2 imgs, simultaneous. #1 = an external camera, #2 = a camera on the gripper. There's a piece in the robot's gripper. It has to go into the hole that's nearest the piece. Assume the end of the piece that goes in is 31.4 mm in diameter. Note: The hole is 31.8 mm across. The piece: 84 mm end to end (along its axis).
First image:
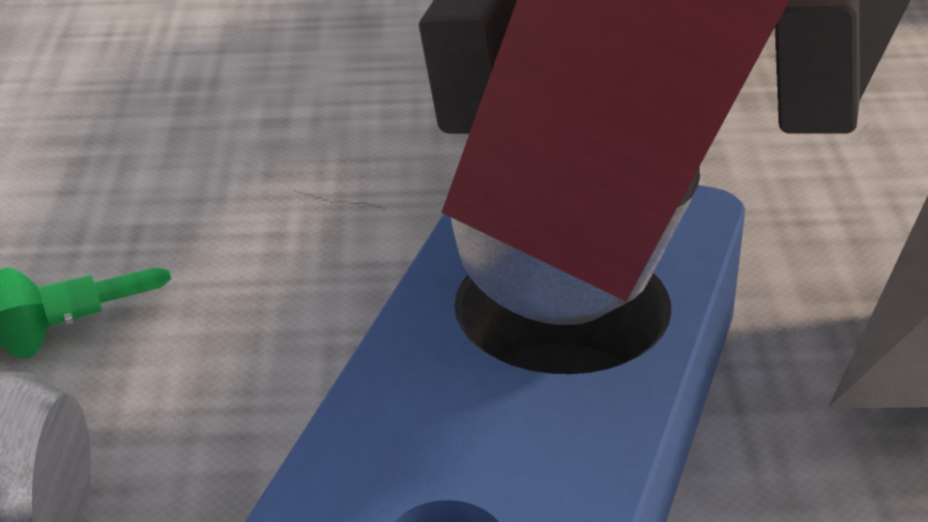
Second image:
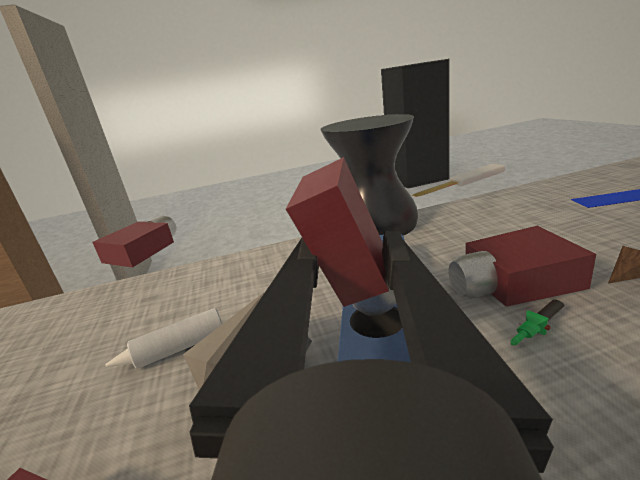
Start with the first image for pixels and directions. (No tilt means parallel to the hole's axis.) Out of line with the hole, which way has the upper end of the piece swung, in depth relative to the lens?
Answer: Toward the lens
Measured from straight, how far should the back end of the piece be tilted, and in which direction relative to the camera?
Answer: 4.5°, away from the camera
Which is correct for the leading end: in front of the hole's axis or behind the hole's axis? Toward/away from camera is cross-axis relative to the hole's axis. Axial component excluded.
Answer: in front
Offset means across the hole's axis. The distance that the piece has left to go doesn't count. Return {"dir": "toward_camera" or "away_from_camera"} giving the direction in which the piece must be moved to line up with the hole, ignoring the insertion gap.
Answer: {"dir": "away_from_camera"}
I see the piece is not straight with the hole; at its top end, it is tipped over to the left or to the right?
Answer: It is tipped to the right.
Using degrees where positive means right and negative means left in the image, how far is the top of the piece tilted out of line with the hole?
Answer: 18.2°
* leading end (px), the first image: (539, 263)
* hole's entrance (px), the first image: (562, 303)
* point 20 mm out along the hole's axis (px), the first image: (565, 196)
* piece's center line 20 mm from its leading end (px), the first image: (584, 162)
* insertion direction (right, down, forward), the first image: [0.02, 0.81, 0.59]
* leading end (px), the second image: (380, 301)
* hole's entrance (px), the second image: (377, 319)
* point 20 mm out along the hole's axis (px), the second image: (374, 291)
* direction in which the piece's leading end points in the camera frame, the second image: [0.45, 0.82, 0.35]
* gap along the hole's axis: 10.2 mm
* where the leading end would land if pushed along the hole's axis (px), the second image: (381, 315)
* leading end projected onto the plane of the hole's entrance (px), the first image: (538, 316)
